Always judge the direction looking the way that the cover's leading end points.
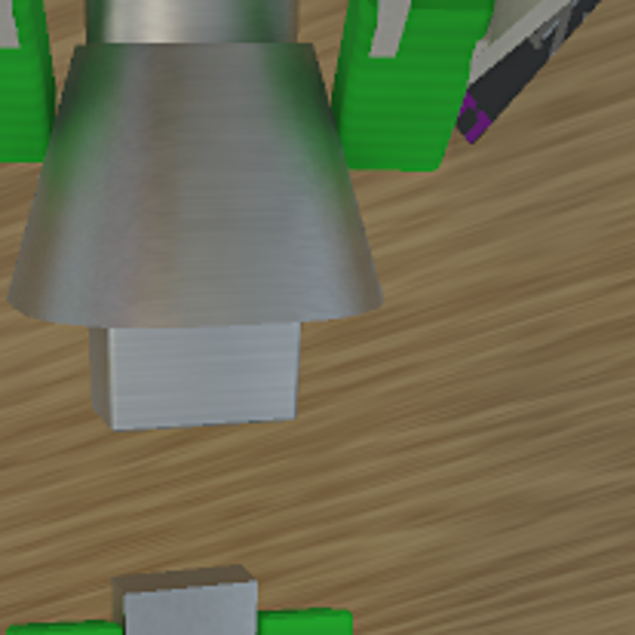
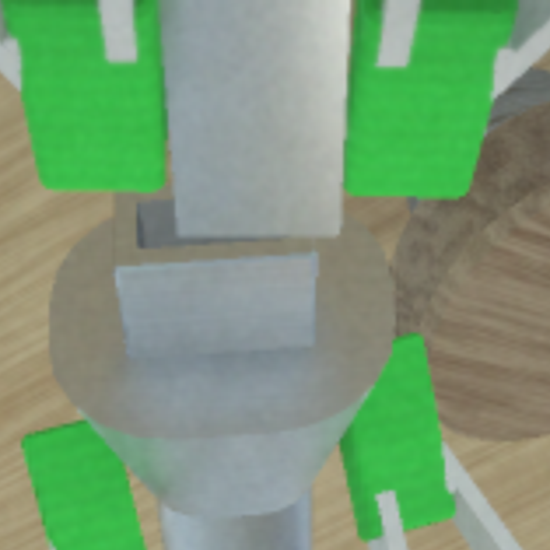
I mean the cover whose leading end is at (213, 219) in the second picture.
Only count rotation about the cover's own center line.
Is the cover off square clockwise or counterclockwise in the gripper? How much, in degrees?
14.7° counterclockwise
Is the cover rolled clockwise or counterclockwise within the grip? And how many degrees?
14.7° counterclockwise
